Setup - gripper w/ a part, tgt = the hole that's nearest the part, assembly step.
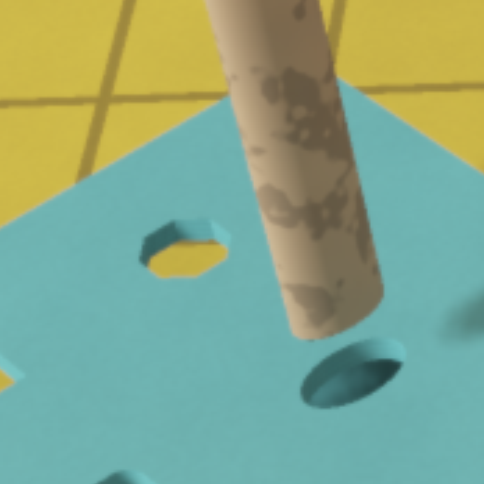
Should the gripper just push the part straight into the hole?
Yes. It's lined up and straight, so guide it straight in.
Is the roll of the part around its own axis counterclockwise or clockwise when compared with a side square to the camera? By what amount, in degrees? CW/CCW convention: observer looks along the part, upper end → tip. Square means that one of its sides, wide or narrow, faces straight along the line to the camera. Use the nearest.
30° counterclockwise
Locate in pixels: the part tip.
(339, 312)
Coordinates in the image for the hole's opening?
(353, 372)
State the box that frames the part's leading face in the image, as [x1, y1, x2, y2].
[292, 282, 385, 342]
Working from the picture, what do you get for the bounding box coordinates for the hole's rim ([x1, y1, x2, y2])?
[300, 337, 405, 408]
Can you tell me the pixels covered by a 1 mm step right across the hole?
13.0
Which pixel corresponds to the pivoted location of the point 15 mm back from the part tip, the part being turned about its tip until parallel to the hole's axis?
(301, 157)
